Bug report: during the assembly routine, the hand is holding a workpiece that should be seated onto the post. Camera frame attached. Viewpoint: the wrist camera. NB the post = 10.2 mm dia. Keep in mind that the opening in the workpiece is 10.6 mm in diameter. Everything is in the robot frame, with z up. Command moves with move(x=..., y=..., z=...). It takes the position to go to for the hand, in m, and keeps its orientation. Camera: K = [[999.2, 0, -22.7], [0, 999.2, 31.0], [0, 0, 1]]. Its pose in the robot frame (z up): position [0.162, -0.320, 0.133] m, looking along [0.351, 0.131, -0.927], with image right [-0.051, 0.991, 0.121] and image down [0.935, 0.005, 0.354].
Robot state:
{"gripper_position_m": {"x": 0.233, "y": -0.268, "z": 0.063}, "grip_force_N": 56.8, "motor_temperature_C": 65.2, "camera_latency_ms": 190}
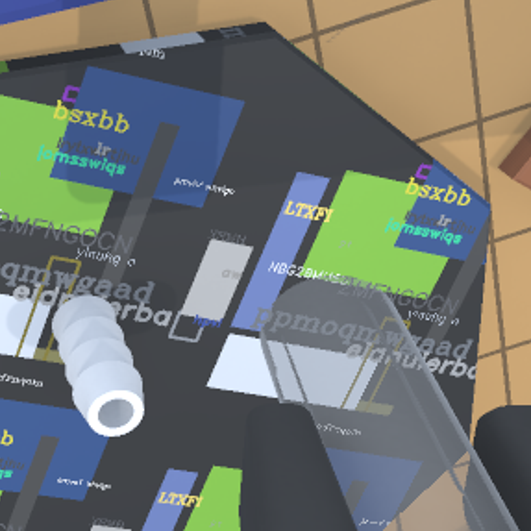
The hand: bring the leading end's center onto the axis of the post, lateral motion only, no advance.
move(x=0.259, y=-0.286, z=0.063)

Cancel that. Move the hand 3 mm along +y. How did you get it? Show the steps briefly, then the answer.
Now at {"x": 0.233, "y": -0.268, "z": 0.063}
Move by {"x": 0.000, "y": 0.003, "z": 0.000}
x: 0.233 + 0.000 = 0.233
y: -0.268 + 0.003 = -0.265
z: 0.063 + 0.000 = 0.063
=> move(x=0.233, y=-0.265, z=0.063)
